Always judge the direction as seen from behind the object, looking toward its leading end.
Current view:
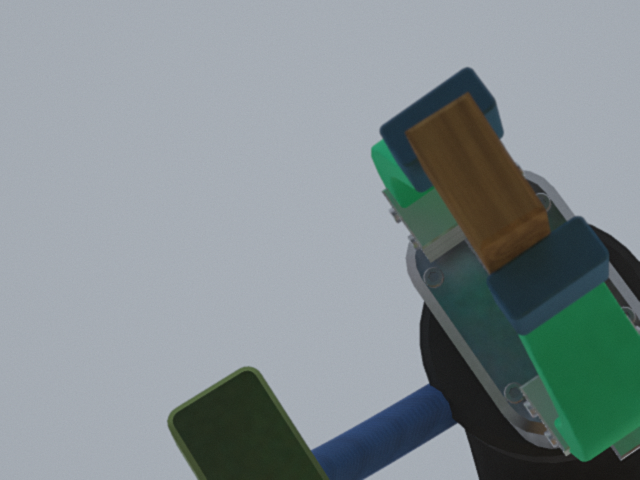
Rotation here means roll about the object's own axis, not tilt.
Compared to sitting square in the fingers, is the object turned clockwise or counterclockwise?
Counterclockwise

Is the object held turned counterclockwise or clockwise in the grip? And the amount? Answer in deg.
Counterclockwise, 3 deg
